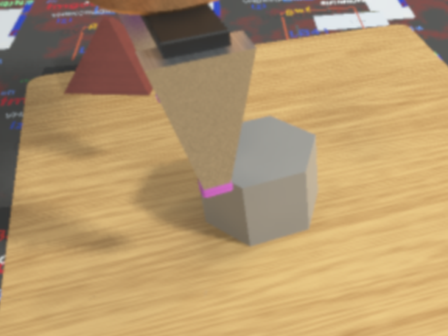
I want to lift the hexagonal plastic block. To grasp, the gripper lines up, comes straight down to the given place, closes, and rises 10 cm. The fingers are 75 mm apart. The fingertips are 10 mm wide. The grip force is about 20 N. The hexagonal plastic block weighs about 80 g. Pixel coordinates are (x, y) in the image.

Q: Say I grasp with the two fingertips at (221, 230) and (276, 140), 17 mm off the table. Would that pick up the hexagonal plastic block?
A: Yes.
